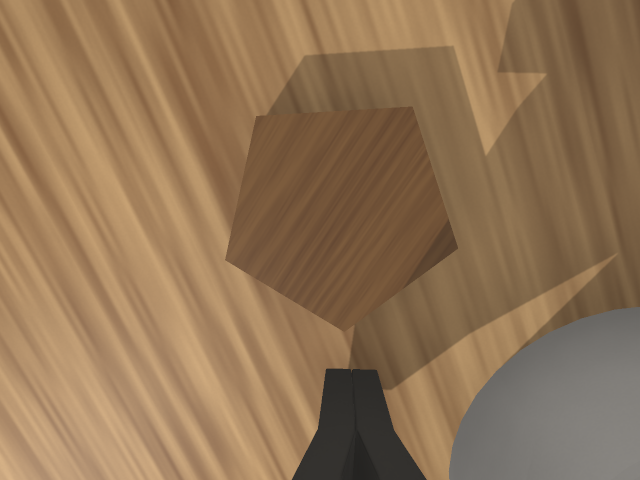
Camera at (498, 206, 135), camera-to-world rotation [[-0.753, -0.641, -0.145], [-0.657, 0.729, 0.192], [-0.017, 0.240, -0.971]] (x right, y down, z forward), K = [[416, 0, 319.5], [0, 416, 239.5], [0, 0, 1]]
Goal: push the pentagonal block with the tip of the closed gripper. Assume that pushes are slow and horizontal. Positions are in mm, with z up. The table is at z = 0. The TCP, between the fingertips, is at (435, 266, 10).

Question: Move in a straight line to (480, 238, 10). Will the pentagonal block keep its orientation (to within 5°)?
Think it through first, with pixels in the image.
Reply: The push goes from (349, 397) to (304, 254).
In the image, it goes mostly up.
The center of mass is at (338, 212).
The push's line passes left of the center of mass.
Pushing up, left of the center of mass, turns it clockwise.
Answer: No.
